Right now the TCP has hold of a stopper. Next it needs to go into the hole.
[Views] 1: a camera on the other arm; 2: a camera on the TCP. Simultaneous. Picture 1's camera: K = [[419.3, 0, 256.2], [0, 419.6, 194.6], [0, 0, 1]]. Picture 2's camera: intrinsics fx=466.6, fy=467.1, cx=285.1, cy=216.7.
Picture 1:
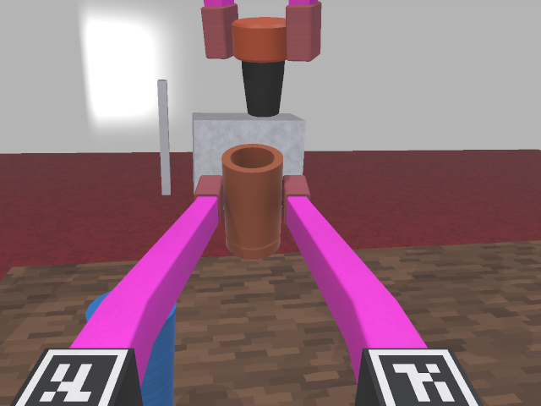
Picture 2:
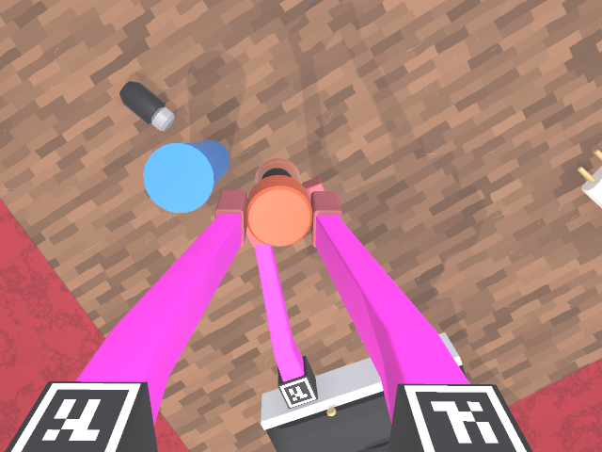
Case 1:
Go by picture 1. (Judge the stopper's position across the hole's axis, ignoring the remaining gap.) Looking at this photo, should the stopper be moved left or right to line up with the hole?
It should be moved left.

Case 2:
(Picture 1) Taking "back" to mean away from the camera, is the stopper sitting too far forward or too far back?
too far back

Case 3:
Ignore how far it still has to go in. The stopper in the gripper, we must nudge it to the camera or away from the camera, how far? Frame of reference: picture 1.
To the camera, 19.7 mm.

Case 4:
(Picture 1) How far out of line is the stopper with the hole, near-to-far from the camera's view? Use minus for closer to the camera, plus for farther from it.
+19.7 mm

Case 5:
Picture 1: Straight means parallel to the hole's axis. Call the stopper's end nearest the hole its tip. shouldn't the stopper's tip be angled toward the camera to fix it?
no
